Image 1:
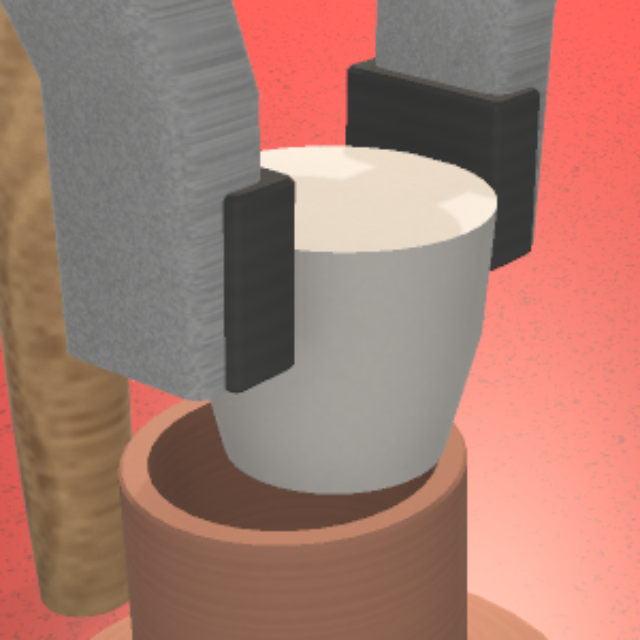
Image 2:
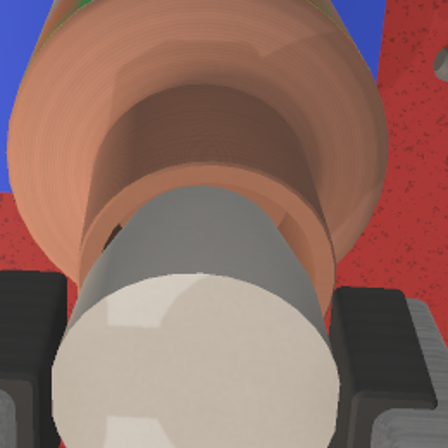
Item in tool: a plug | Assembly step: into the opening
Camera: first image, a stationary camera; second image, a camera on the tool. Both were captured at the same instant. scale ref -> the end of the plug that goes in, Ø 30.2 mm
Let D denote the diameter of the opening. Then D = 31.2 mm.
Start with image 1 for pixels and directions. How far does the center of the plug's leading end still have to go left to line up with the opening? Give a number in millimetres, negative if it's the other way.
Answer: 4.3
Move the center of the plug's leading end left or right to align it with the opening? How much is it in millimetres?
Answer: left, 4.3 mm
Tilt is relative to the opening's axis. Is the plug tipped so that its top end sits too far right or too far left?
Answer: right
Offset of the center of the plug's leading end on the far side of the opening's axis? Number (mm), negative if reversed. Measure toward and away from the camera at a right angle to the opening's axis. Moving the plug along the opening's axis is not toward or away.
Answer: -2.3
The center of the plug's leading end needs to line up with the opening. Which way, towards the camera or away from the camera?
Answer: away
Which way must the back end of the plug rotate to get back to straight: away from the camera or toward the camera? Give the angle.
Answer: Toward the camera, 2.4°
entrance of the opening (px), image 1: (295, 453)
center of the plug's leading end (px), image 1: (335, 441)
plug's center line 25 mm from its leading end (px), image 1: (338, 221)
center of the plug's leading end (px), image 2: (201, 261)
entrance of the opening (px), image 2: (207, 280)
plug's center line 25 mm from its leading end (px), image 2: (195, 382)
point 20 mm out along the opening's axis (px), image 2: (213, 374)
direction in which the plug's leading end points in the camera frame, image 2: [0.03, -0.31, 0.95]
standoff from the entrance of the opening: 2.5 mm
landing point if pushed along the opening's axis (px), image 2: (200, 251)
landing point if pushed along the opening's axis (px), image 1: (336, 461)
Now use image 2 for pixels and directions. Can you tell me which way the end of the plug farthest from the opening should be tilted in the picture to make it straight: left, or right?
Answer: Right
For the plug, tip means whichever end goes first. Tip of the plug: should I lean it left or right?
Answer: Left.
